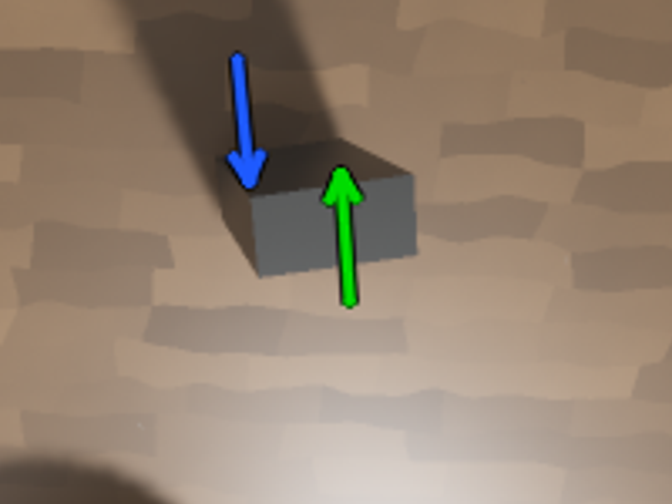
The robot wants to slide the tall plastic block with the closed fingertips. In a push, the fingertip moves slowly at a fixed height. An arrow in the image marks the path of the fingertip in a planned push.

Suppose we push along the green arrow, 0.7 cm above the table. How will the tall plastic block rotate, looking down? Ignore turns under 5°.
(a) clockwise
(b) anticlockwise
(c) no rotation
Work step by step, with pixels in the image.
The push goes from [349, 301] to [340, 172].
In the image, it goes mostly up.
The center of mass is at [304, 200]. Projected to the push's height, it's at [284, 183].
The push's line passes right of the center of mass.
Pushing up, right of the center of mass, turns it counterclockwise.
Answer: b
